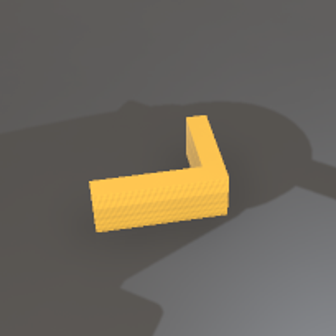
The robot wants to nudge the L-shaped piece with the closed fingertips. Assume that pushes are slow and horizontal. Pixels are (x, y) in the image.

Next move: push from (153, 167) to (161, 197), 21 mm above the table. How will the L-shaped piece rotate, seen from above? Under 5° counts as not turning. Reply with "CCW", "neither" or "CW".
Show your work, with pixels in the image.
In the image, it goes mostly down.
The center of mass is at (177, 182). Projected to the push's height, it's at (177, 175).
The push's line passes left of the center of mass.
Pushing down, left of the center of mass, turns it counterclockwise.
Answer: CCW
